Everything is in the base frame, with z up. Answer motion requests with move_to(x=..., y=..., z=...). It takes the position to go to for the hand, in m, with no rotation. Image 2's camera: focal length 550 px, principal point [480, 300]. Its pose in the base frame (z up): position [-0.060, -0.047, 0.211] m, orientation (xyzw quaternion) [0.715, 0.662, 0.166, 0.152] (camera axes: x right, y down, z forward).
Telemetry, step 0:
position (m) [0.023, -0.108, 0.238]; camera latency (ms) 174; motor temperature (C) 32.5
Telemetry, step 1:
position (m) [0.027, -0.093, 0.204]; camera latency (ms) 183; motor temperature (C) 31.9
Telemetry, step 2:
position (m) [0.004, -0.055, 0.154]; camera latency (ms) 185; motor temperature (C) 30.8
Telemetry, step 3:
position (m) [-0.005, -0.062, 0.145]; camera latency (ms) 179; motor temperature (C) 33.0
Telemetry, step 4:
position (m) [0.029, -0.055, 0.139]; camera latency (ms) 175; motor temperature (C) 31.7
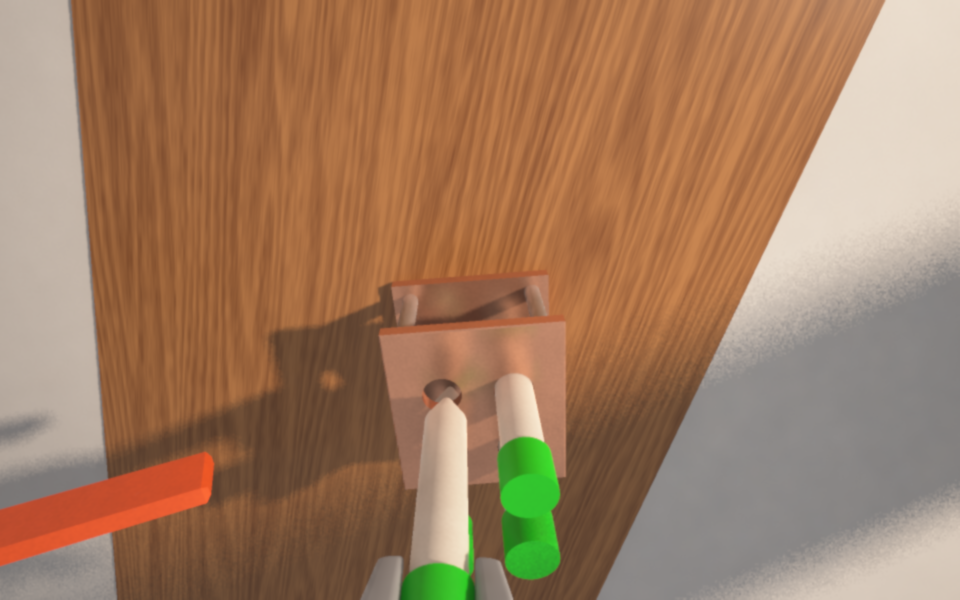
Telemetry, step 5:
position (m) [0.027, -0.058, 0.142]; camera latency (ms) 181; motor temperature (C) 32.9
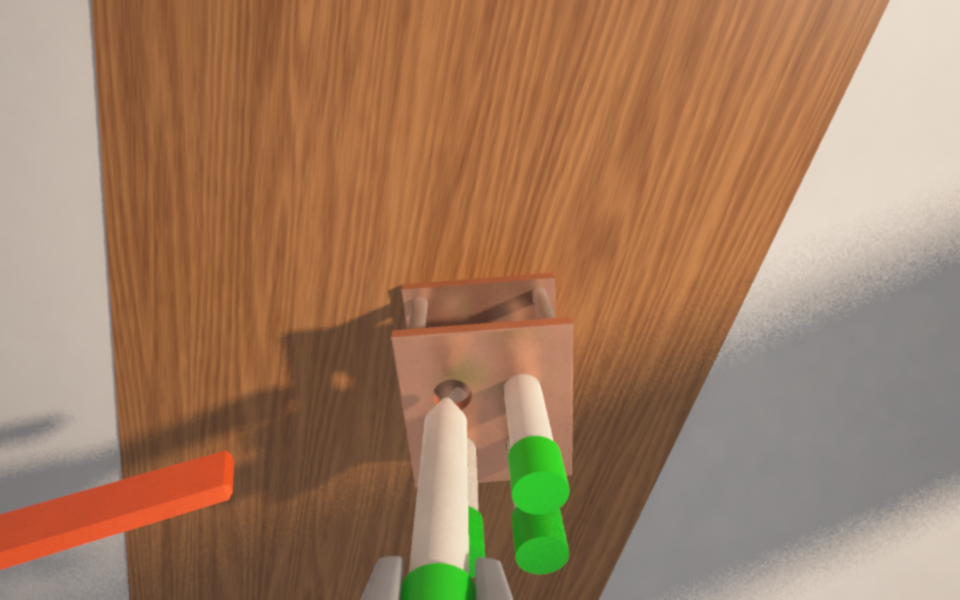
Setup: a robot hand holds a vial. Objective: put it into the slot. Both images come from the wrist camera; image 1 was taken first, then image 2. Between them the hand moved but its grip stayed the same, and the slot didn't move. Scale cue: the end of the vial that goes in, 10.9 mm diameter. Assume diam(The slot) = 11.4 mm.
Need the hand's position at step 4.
[0.029, -0.055, 0.139]
